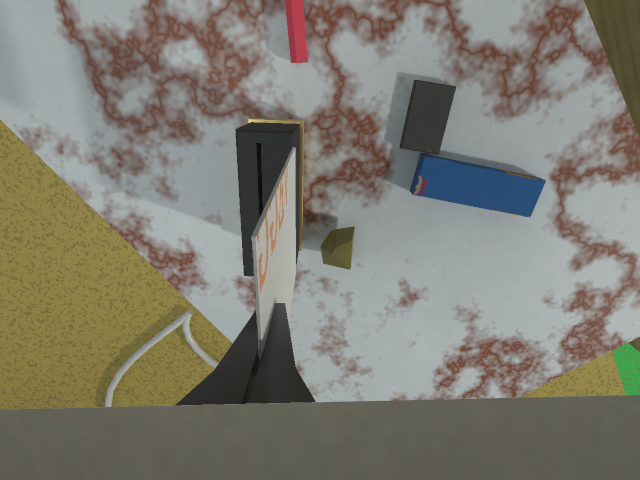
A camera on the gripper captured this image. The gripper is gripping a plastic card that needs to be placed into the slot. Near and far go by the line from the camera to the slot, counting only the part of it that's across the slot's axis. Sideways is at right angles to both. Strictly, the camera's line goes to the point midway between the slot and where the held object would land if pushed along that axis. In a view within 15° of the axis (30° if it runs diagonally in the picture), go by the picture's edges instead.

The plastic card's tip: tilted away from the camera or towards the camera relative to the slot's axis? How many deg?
Towards, 2 degrees

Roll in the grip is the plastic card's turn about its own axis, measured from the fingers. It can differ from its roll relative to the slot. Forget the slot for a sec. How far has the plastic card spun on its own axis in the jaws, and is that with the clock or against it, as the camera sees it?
3 degrees with the clock

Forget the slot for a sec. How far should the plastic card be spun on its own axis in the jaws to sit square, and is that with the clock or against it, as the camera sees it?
3 degrees against the clock

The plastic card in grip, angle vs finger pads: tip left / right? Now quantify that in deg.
0 degrees

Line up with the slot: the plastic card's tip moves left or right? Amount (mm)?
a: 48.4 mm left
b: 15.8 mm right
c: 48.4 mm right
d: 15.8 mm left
d

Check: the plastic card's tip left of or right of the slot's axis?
Right

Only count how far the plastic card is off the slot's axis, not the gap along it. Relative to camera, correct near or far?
Far

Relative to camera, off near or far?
Near

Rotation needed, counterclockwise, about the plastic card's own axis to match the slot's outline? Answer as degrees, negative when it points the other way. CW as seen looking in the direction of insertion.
0

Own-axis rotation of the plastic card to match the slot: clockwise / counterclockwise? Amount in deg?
0 degrees

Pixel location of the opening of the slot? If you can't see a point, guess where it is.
(260,201)

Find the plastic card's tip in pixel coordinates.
(294,214)

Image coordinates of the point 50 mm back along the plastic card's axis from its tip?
(281,274)

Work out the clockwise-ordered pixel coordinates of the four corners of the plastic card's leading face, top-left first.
(292,150), (295,150), (296,270), (293,270)

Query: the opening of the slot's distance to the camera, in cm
18.4 cm

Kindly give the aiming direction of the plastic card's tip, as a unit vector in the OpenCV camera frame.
[0.00, -0.42, 0.91]

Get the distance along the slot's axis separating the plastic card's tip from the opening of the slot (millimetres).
29.3 mm

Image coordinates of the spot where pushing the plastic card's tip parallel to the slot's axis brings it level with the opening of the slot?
(299,195)

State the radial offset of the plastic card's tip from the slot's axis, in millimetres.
19.0 mm
